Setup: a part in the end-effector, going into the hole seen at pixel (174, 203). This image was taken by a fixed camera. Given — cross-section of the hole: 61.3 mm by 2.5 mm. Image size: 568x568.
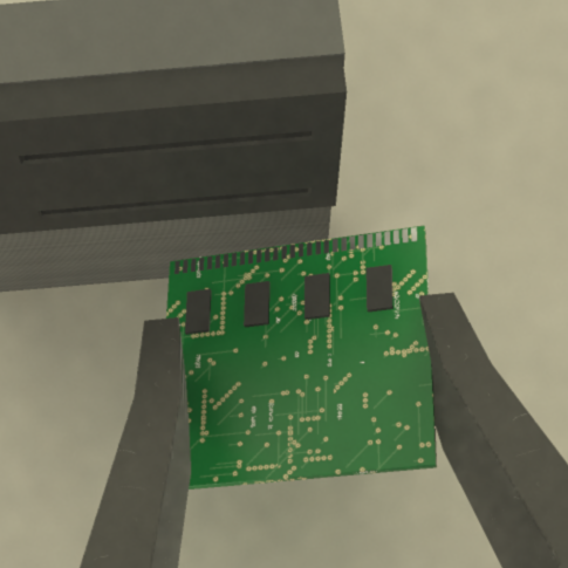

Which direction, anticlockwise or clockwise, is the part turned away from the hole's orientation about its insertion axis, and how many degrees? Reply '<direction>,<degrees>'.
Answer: anticlockwise,15
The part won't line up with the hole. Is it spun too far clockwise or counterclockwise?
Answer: It's spun 15° too far counterclockwise.
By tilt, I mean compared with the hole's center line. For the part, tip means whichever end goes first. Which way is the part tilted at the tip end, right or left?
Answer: Right
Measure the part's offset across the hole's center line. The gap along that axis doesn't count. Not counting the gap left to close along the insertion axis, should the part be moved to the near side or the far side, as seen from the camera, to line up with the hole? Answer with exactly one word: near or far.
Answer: near
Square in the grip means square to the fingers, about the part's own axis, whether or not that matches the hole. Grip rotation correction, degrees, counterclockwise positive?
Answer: -15°
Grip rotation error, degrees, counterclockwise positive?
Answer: +15°
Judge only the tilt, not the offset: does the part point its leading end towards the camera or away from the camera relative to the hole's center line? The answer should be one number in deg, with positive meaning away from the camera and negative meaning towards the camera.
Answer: 8
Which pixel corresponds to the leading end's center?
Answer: [294, 245]
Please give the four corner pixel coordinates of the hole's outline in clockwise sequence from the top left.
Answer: [41, 212], [307, 189], [307, 194], [43, 217]
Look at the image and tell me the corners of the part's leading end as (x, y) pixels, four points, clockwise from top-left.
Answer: [173, 260], [420, 225], [421, 229], [176, 263]
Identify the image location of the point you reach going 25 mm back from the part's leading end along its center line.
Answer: [293, 339]
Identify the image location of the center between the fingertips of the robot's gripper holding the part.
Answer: [301, 346]
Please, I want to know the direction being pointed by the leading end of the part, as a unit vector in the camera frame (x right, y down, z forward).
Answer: [0.05, -0.86, 0.51]
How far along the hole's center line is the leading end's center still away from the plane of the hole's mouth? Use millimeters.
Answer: 9.5 mm
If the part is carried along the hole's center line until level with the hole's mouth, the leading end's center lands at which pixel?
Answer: [290, 208]
